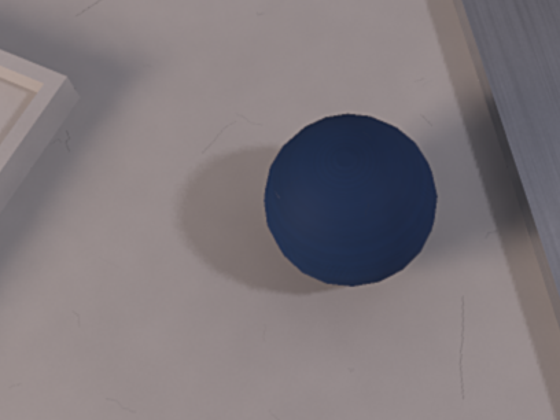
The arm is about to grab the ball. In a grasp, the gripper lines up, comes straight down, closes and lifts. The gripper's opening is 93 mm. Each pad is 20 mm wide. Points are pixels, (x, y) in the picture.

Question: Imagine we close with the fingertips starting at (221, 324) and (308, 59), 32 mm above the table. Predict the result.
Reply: It slips out as the fingers close.
